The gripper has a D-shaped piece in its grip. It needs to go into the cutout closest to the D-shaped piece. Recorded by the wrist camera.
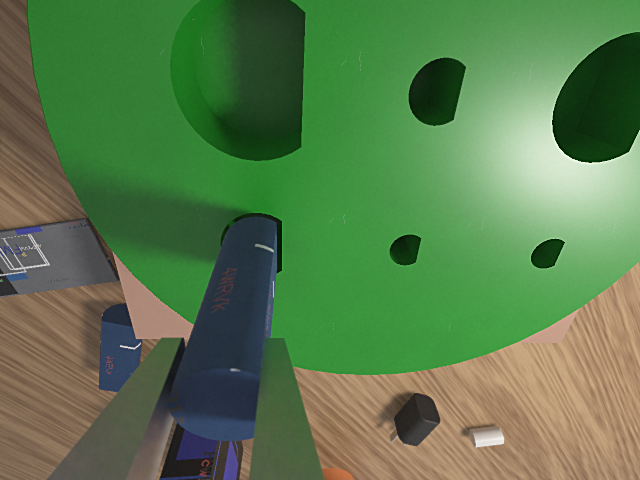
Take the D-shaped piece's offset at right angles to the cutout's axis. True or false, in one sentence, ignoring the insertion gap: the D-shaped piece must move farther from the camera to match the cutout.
True, it must move farther from the camera.
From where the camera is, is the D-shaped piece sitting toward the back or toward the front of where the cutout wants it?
front
